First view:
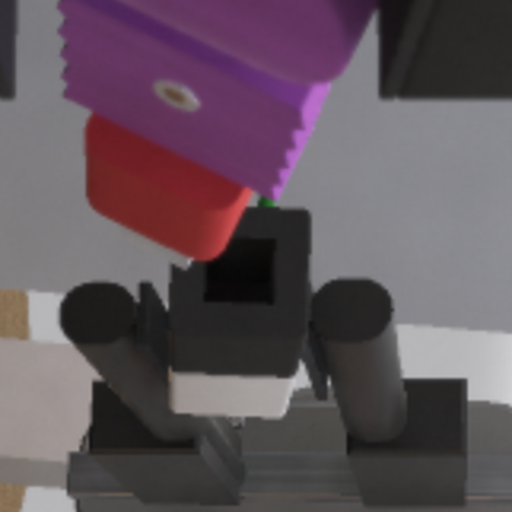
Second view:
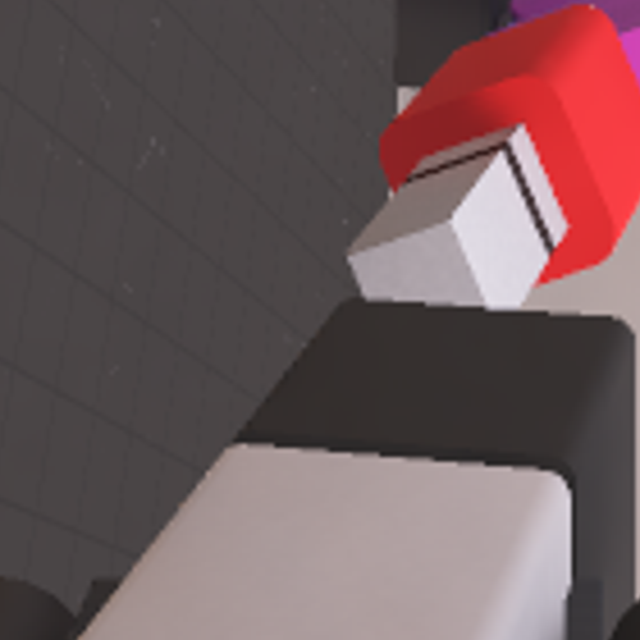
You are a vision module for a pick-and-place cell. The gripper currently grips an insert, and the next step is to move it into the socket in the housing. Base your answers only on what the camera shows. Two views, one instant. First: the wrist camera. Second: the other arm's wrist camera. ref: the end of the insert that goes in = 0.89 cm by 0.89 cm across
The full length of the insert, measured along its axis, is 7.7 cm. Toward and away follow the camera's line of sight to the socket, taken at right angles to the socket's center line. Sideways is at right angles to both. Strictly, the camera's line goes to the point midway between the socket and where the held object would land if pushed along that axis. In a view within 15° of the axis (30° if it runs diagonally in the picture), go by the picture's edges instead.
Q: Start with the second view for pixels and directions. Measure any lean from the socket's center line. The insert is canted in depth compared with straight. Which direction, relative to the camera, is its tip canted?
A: Away from the camera
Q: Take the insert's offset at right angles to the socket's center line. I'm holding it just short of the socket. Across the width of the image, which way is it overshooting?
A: To the left.
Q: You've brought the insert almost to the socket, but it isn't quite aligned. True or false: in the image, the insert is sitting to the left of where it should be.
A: True
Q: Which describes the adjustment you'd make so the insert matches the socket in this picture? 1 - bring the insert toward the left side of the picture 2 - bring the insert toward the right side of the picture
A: 2
